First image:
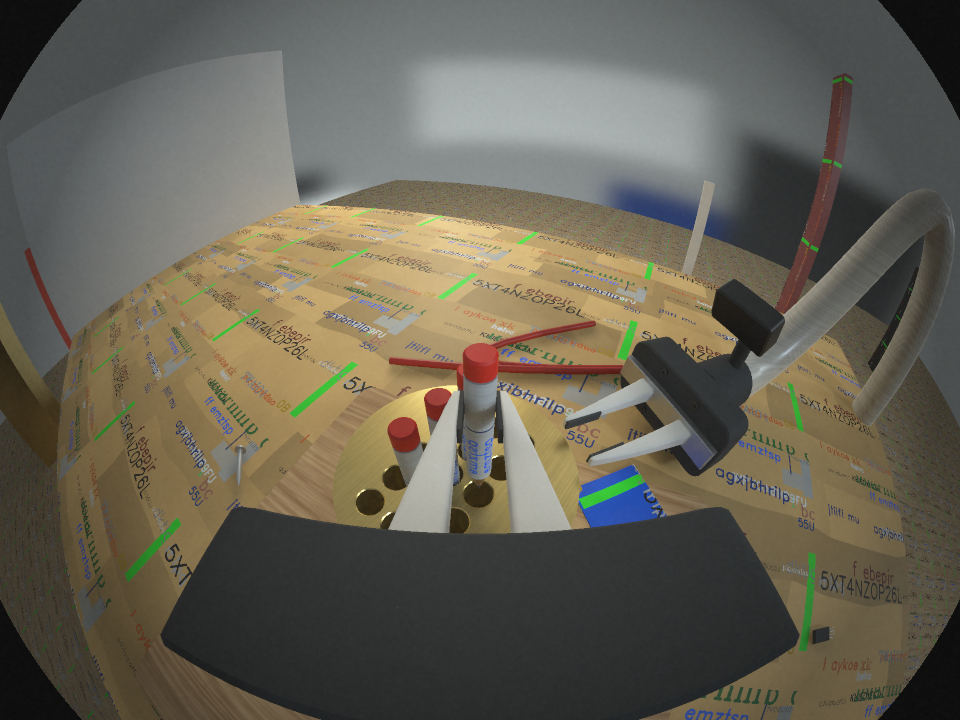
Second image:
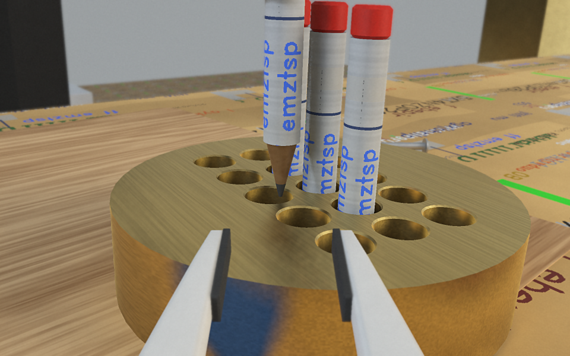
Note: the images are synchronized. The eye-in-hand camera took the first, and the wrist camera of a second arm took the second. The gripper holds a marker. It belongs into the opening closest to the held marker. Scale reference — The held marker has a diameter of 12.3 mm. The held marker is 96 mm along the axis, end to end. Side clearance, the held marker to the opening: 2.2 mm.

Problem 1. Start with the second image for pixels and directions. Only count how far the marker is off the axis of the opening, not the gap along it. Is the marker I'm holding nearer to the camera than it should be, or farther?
It's nearer than it should be.
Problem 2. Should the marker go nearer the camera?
No
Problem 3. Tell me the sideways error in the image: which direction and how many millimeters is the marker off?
Right, 4.0 mm
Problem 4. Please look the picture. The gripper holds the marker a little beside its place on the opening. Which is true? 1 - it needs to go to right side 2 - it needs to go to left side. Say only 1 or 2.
2
